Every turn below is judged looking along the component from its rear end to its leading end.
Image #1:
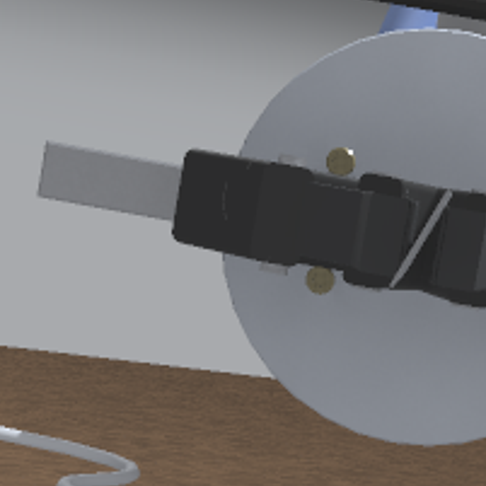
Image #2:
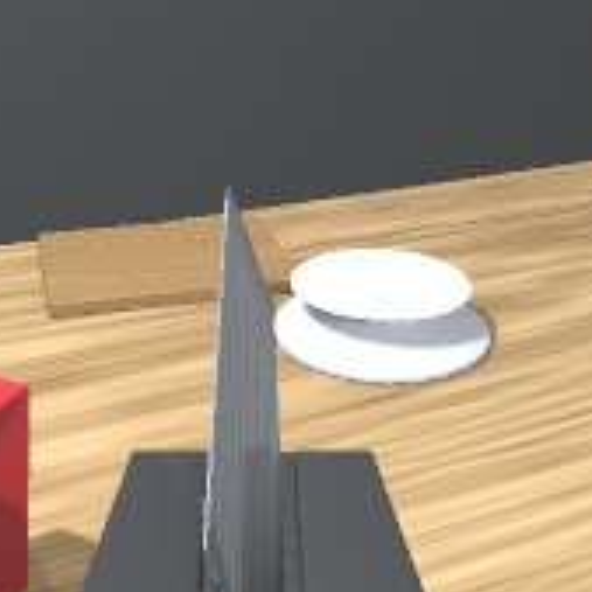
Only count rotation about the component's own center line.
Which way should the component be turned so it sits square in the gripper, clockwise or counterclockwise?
Clockwise
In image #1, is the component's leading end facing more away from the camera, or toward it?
Toward
